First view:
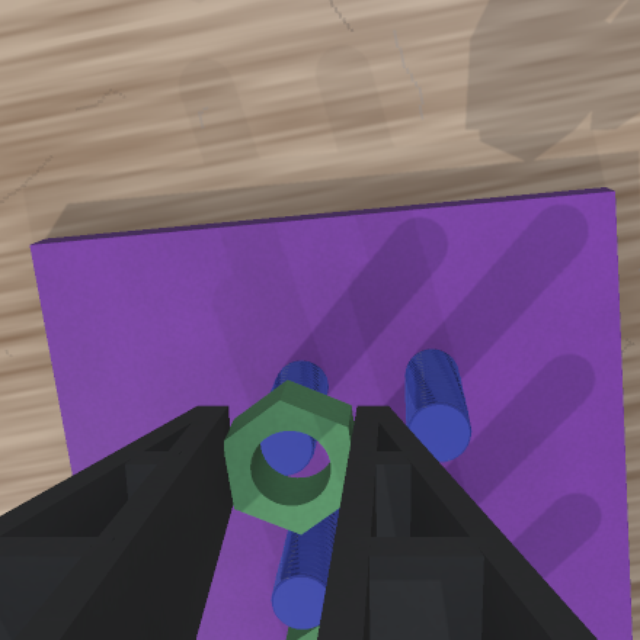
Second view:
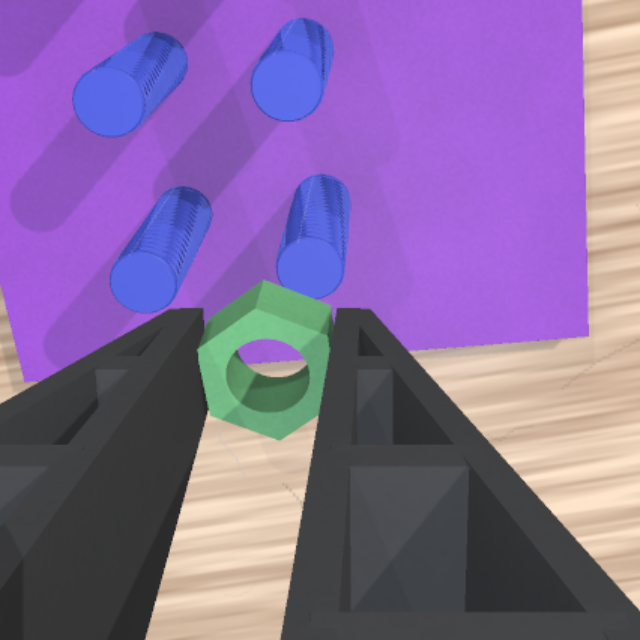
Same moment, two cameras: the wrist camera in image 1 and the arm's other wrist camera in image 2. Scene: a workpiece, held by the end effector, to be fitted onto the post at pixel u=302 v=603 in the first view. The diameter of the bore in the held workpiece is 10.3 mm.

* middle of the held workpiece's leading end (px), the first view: x=298, y=443
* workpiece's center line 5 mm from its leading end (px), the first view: x=293, y=457
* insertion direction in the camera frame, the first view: [0.00, -0.22, 0.98]
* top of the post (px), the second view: x=286, y=87
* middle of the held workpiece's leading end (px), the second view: x=275, y=342
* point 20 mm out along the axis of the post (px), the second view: x=269, y=126
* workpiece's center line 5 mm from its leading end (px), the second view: x=271, y=361
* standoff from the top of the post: 11.4 mm
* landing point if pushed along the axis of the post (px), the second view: x=284, y=304
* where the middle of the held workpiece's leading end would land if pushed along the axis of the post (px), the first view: x=306, y=413
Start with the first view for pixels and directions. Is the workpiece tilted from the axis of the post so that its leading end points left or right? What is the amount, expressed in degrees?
0°
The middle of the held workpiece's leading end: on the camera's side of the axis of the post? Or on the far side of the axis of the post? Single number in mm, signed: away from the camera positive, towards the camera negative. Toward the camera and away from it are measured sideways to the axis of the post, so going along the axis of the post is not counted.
-31.1
